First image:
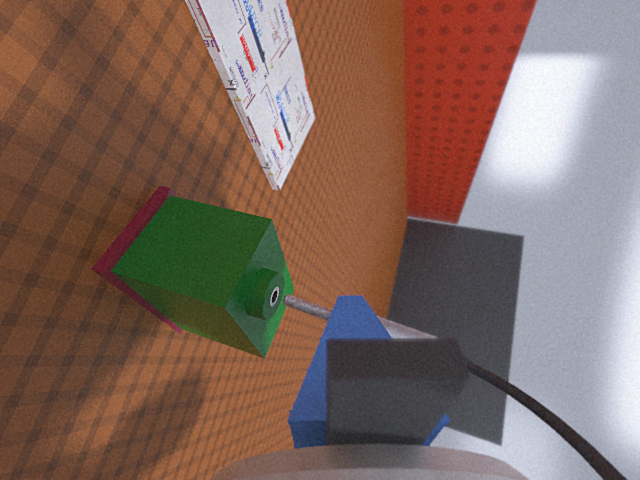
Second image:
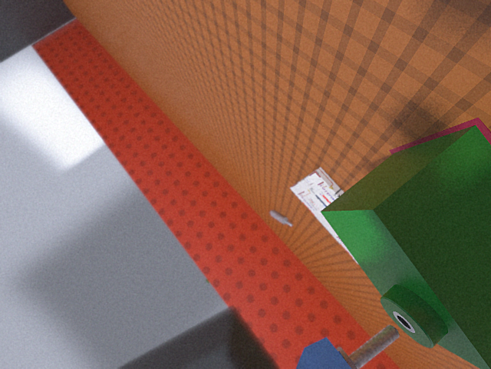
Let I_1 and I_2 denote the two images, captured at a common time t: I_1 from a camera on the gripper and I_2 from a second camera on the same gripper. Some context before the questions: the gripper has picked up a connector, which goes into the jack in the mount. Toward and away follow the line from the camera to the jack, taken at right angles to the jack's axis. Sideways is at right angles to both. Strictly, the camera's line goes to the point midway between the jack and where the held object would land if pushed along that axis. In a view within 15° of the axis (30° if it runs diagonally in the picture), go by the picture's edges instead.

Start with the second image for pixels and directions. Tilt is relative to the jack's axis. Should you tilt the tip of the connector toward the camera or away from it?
toward
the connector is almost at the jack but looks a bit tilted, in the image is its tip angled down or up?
its tip is angled down.
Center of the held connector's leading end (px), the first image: (284, 299)
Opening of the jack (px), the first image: (274, 296)
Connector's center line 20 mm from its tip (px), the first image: (337, 318)
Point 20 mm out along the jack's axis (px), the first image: (327, 312)
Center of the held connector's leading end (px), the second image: (395, 329)
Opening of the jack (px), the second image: (403, 321)
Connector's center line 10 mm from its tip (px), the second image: (371, 348)
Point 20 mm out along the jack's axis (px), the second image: (358, 365)
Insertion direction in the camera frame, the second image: [0.80, -0.57, 0.17]
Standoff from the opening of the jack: 4 mm
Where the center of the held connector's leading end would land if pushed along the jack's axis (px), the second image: (403, 321)
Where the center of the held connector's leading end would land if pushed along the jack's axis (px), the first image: (274, 296)
